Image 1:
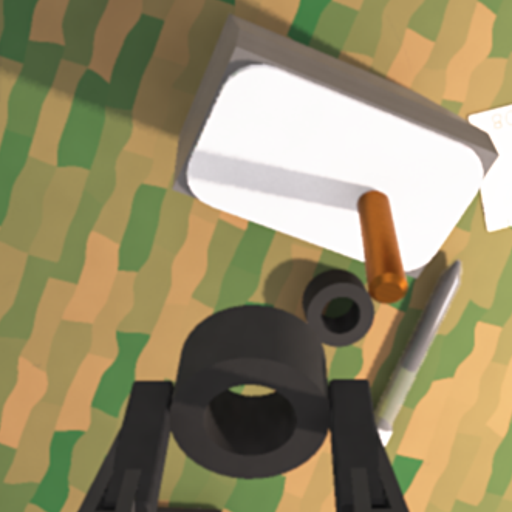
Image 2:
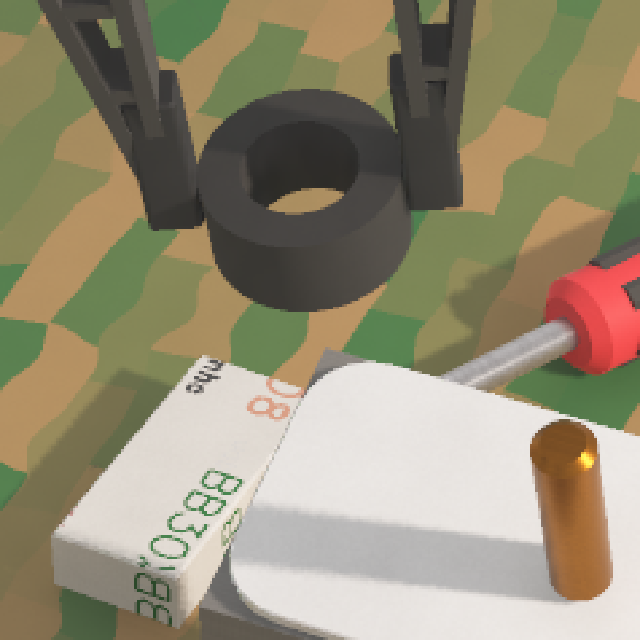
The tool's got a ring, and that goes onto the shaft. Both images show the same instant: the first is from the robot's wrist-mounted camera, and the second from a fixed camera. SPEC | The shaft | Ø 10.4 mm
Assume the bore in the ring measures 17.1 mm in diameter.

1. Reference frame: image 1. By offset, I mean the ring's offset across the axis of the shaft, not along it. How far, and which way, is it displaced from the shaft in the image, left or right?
32 mm left

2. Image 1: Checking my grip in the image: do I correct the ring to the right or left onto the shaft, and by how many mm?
Right, 32 mm

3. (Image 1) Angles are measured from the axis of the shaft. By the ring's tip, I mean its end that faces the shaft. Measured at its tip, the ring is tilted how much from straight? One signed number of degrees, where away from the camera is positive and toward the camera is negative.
+5°

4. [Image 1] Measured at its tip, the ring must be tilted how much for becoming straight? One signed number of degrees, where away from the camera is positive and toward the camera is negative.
-5°

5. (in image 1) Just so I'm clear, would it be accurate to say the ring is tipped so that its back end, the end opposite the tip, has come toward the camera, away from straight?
Yes

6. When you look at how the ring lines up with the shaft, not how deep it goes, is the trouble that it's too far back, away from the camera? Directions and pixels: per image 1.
No

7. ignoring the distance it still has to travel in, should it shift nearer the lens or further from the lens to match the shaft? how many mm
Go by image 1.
further from the lens, 18 mm

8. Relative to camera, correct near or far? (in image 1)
Far
